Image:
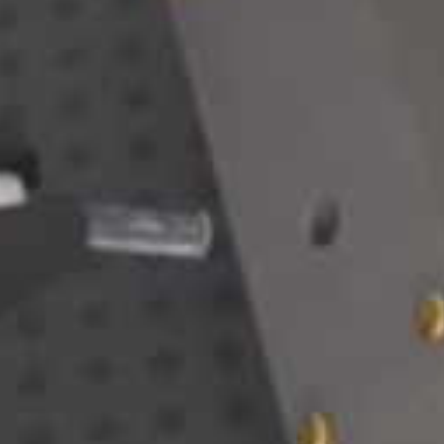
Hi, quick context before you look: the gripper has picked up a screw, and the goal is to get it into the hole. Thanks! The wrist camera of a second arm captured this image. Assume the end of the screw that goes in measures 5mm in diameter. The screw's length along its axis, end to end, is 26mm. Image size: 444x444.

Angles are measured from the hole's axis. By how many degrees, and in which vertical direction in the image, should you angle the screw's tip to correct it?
3° down
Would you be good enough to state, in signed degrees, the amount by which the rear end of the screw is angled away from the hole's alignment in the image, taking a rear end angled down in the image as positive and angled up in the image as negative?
+3°
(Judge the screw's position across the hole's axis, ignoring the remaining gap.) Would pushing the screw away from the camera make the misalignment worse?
Yes
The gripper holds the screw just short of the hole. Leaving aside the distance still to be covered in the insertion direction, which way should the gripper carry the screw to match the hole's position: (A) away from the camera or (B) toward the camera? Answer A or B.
B
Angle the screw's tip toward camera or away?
away
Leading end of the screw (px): [202, 236]
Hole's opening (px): [321, 221]
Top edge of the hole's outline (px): [325, 195]
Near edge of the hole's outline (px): [335, 223]
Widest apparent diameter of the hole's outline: 52 px
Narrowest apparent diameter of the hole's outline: 29 px
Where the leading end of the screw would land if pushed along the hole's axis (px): [294, 250]
